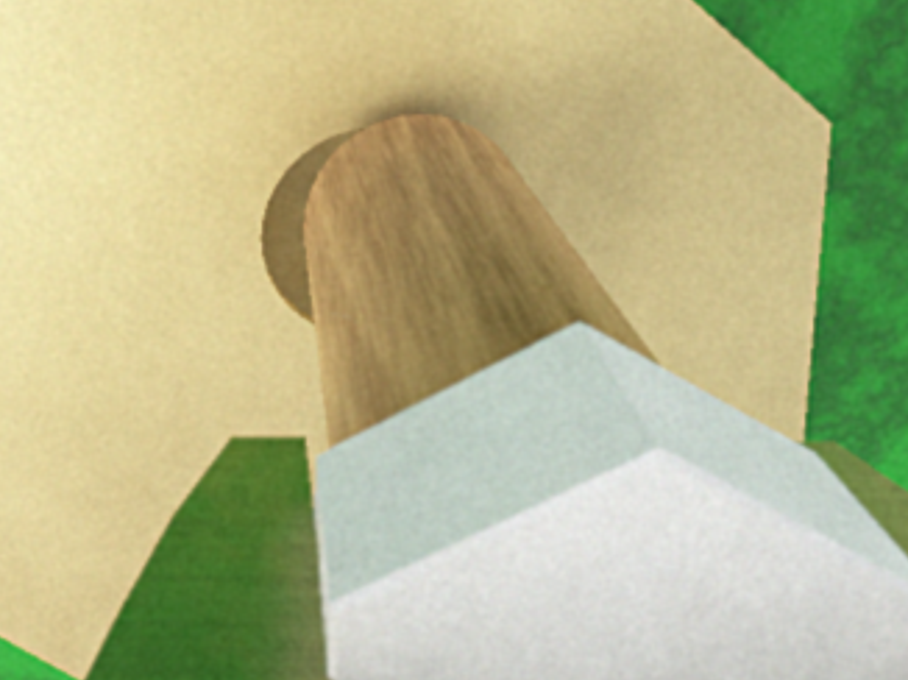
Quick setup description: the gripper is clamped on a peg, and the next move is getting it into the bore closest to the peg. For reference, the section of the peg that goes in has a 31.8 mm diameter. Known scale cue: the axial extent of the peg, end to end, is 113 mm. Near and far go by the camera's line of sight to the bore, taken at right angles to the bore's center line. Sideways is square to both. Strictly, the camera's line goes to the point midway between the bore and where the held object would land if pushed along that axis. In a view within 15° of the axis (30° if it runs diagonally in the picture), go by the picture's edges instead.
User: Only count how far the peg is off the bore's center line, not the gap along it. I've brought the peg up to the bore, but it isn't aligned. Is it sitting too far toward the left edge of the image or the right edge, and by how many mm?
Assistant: The right edge, 6.6 mm
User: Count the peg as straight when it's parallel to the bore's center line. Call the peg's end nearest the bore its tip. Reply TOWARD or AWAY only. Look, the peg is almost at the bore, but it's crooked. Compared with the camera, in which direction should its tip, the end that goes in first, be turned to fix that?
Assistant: TOWARD
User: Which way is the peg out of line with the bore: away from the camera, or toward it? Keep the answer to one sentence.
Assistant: It is out of line toward the camera.
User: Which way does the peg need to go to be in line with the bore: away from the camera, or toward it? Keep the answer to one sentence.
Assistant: It needs to go away from the camera.
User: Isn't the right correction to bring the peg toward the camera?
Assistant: No
